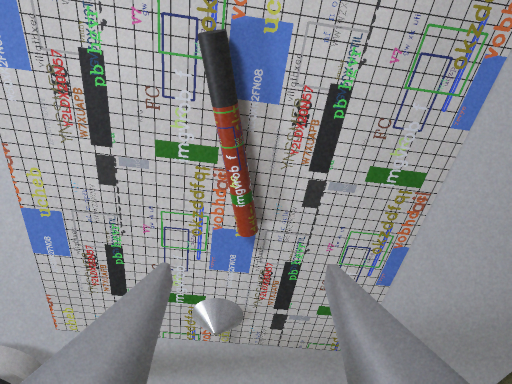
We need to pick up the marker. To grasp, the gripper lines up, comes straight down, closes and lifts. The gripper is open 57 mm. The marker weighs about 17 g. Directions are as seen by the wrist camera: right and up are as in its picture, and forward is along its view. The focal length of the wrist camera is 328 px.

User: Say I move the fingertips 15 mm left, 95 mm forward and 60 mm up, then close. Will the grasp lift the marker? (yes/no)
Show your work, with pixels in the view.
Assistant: Open fingertips: (185, 146) and (271, 147)
Their height above the table: 8 mm
Way in: clear.
The fingers overlap it by 8 mm from their tips.
Width at the pads: 17 mm
Once gripped, the pads press on it about 10° from head-on.
Weight: about 17 g
Center of mass: (232, 147), 0 mm horizontally from the middle of where it's gripped
The pads can hold that.
Answer: yes

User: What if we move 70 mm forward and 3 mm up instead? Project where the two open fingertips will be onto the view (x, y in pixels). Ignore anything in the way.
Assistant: (202, 238) and (300, 238)

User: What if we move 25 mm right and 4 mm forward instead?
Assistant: (240, 270) and (389, 271)

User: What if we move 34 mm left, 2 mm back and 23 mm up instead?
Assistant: (77, 211) and (234, 213)

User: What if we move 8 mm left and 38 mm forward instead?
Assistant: (174, 253) and (292, 254)
